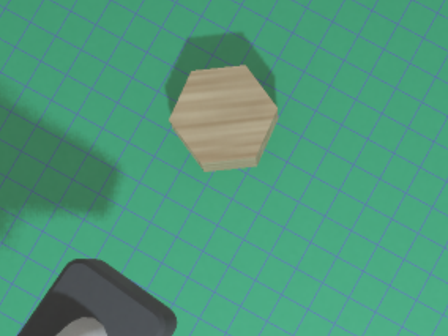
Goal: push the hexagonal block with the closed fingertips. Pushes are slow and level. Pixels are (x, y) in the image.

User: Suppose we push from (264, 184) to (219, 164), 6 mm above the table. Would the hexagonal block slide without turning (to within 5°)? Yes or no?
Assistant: No

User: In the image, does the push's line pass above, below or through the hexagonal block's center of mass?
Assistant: Below it

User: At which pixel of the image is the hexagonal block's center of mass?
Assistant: (224, 119)

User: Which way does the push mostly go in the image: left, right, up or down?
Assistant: left
